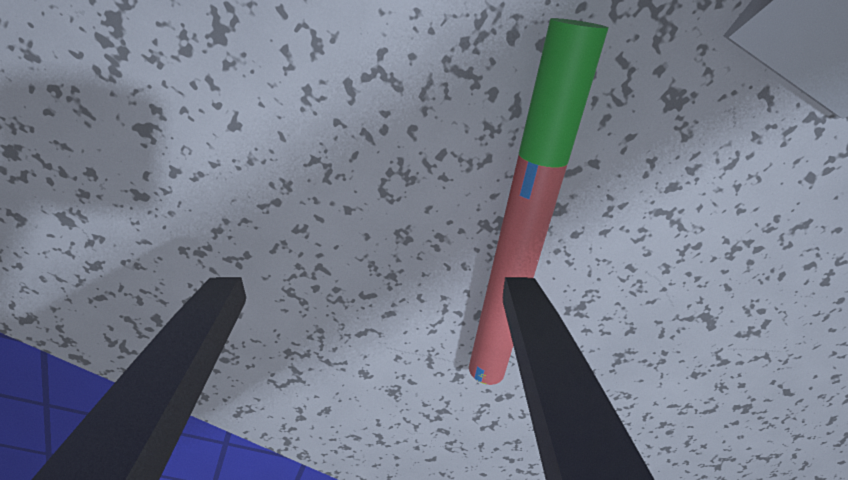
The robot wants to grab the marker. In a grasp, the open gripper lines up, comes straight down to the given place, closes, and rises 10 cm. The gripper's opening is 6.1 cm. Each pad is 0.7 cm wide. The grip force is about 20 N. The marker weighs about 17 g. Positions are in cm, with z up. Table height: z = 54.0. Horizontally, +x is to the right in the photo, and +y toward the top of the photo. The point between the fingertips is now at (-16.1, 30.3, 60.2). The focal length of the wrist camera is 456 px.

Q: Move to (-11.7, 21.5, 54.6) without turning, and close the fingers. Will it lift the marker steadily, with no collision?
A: Yes.
